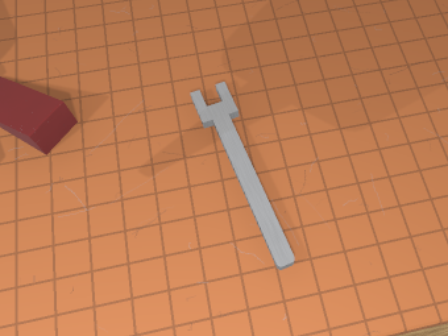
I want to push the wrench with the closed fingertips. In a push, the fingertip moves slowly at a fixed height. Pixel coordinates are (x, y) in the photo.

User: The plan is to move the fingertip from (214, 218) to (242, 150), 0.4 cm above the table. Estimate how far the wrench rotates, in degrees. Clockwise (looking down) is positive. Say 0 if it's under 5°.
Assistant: 0

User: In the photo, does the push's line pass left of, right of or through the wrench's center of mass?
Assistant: Through it

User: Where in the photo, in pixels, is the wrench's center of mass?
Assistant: (240, 162)

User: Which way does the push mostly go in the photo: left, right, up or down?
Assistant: up
